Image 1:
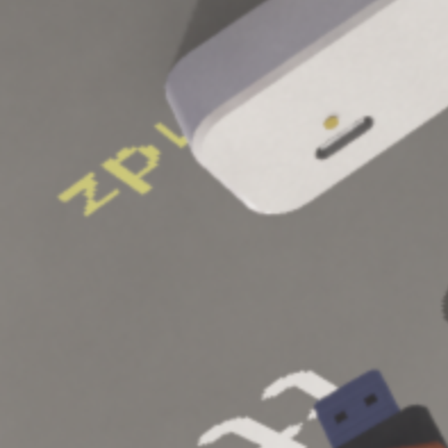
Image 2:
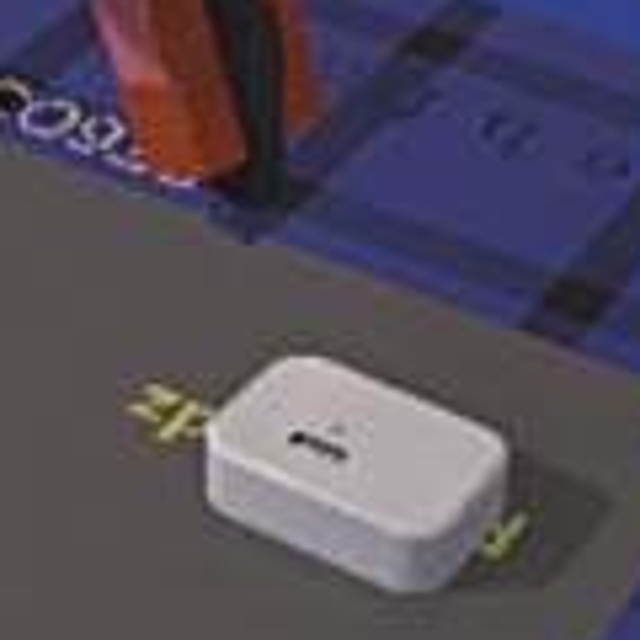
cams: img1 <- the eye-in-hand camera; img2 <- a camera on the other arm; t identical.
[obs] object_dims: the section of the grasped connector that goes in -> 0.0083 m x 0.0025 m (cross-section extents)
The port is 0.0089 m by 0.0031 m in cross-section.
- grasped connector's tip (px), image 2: (233, 230)

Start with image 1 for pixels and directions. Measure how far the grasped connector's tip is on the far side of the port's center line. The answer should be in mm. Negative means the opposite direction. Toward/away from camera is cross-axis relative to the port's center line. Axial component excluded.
2

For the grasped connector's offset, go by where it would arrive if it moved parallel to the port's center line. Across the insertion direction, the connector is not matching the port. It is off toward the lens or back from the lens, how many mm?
Back from the lens, 2 mm.
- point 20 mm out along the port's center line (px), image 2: (323, 328)
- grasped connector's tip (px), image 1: (346, 388)
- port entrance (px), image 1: (344, 138)
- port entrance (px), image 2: (318, 447)
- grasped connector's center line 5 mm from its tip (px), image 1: (364, 425)
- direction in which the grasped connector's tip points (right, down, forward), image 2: [-0.08, 0.72, 0.69]
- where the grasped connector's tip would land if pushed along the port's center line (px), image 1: (252, 200)
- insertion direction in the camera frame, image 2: [-0.08, 0.72, 0.69]

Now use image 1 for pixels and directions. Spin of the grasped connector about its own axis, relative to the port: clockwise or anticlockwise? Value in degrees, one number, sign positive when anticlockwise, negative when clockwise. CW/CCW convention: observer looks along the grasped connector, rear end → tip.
-11.1

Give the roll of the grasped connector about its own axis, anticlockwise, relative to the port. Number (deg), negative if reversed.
-11.1
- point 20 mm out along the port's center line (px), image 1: (413, 254)
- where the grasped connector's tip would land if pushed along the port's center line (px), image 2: (232, 408)
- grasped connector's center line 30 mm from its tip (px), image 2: (234, 23)

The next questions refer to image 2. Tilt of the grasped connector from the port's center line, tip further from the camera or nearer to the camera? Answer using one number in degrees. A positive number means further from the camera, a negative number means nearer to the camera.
0.0
